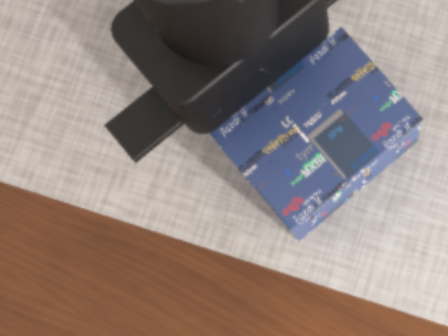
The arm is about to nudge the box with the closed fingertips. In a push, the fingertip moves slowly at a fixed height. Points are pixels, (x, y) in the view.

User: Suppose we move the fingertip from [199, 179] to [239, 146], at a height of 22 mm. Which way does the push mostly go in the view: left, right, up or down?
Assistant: right

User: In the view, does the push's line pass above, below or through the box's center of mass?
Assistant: Above it

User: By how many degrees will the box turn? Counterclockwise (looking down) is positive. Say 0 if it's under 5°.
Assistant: -11
